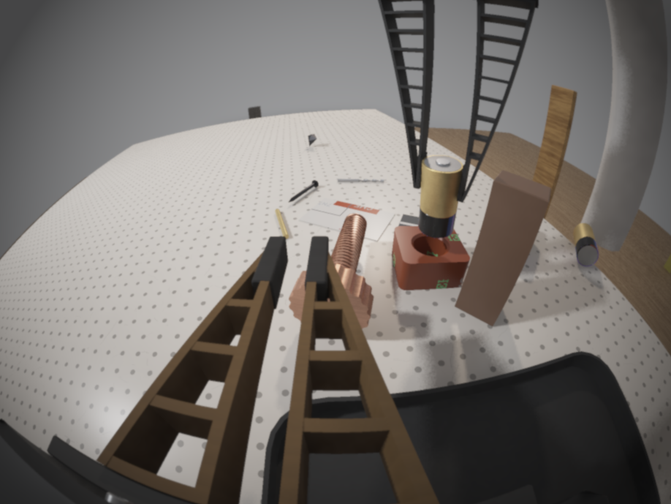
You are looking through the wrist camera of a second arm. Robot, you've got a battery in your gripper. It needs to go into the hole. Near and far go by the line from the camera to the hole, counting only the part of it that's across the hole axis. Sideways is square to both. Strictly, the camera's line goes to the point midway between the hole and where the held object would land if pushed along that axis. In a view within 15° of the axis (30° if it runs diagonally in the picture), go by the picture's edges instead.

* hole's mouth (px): (430, 243)
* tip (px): (435, 226)
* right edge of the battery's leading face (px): (453, 229)
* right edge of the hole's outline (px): (447, 247)
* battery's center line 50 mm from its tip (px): (442, 163)
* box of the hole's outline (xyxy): [413, 233, 447, 254]
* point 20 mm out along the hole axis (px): (435, 221)
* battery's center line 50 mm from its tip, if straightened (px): (447, 160)
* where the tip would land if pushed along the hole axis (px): (432, 245)

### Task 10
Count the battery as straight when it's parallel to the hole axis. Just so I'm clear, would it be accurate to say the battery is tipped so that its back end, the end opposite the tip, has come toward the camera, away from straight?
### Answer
Yes

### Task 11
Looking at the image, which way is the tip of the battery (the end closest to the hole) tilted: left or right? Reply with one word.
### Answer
right

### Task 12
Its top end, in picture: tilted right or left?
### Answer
left

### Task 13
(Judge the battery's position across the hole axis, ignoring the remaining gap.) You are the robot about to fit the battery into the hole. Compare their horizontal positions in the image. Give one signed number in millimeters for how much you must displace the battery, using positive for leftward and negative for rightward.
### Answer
+1.3 mm

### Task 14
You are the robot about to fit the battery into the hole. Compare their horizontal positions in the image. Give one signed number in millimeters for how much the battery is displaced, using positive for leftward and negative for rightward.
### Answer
-1.3 mm

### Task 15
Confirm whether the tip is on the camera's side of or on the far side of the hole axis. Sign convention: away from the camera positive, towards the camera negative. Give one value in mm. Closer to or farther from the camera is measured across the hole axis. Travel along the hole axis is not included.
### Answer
-1.5
